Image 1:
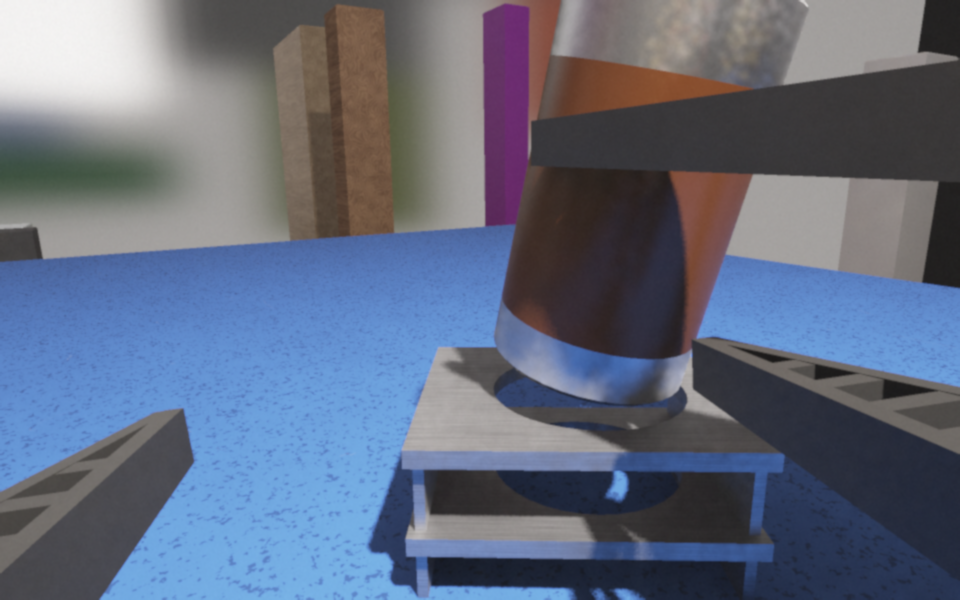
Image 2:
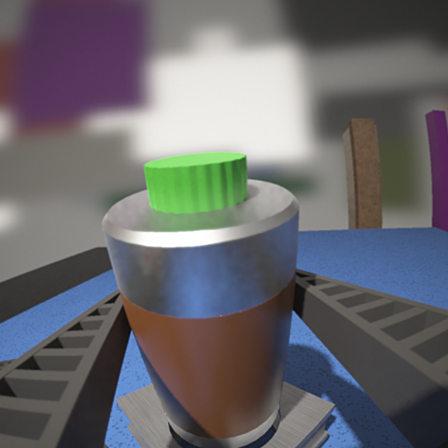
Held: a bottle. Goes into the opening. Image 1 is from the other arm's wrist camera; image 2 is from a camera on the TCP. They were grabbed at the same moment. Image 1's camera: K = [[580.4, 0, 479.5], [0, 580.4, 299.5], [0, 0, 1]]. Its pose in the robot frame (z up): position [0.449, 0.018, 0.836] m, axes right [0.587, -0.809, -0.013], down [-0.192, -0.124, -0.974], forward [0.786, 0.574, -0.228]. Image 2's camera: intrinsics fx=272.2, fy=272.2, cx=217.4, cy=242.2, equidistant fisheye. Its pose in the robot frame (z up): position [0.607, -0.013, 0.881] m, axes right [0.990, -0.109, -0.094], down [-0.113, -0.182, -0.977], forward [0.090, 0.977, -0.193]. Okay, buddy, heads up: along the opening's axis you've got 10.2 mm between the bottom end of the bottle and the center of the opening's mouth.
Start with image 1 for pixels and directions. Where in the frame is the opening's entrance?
(587, 388)
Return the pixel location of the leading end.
(584, 357)
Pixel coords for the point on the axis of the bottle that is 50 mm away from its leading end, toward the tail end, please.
(625, 205)
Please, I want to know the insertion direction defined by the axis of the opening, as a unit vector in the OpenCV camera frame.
[0.01, 0.97, 0.23]
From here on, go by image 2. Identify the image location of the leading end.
(221, 401)
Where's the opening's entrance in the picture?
(224, 415)
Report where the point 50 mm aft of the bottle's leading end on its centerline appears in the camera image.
(213, 336)
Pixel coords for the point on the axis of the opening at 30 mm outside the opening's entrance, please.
(218, 375)
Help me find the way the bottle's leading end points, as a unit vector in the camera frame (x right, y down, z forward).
[0.07, 0.91, 0.42]
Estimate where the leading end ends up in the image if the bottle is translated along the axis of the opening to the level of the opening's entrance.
(223, 413)
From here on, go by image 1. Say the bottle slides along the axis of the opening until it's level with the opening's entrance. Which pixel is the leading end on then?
(583, 387)
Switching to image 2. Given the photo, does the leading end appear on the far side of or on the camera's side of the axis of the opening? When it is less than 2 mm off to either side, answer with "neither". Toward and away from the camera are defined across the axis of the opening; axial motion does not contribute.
neither
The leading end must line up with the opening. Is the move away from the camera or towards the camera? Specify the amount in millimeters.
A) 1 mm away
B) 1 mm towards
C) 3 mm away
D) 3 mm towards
B
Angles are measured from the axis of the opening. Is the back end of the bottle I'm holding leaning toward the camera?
Yes.
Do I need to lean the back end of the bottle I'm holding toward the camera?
No.
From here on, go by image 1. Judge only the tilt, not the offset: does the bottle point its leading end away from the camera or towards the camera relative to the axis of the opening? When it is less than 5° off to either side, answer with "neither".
Away
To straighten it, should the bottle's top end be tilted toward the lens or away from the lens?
Away from the lens, 6.3 degrees.
